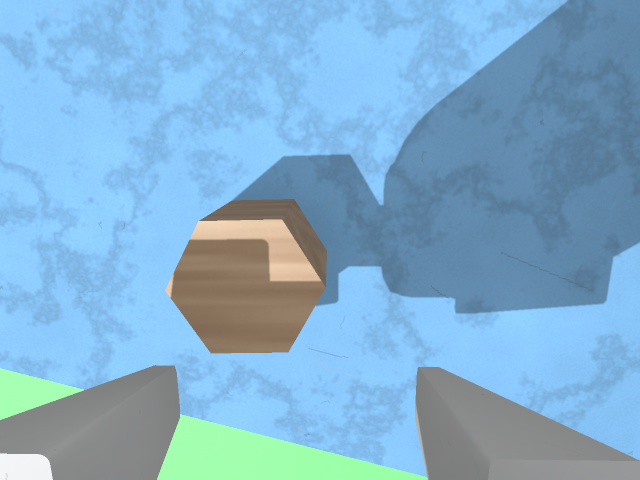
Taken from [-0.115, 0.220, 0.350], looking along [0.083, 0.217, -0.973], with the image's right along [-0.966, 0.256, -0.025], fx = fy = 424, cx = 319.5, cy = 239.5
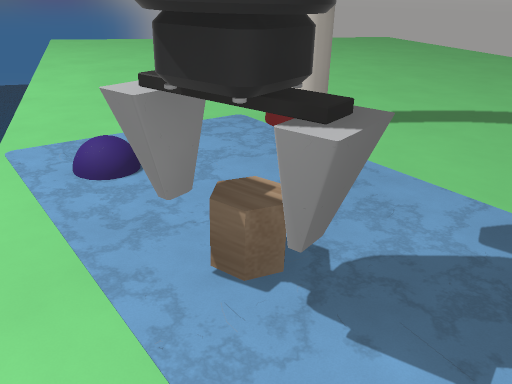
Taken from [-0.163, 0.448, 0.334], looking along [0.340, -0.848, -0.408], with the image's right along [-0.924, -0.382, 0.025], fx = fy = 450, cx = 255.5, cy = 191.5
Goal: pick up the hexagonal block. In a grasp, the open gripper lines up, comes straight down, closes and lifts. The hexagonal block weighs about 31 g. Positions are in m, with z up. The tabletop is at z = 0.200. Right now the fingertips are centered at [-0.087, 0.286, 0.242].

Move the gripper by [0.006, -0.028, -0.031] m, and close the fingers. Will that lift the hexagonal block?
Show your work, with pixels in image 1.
Open fingertips: [166, 271] and [363, 271]
Their height above the table: 0.010 m
Way in: clear.
The fingers overlap it by 0.029 m from their tips.
Width at the pads: 0.044 m
Once gripped, the pads press on it head-on.
Weight: about 31 g
Center of mass: [257, 268], 0.004 m horizontally from the middle of where it's gripped
The pads can hold that.
Answer: Yes.
